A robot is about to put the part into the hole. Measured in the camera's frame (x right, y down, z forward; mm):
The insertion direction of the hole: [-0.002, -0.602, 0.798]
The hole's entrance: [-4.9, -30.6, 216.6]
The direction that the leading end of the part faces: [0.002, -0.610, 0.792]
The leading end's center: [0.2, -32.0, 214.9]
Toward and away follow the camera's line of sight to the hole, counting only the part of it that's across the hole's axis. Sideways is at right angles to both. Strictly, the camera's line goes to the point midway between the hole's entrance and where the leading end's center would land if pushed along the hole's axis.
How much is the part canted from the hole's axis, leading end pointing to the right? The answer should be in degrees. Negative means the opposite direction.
0

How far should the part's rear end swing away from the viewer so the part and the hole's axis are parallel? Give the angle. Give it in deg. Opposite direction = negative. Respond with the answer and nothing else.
-1

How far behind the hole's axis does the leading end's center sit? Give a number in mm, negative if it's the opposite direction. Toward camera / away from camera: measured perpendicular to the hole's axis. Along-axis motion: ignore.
-2.2

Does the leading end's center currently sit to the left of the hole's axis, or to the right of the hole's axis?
Right
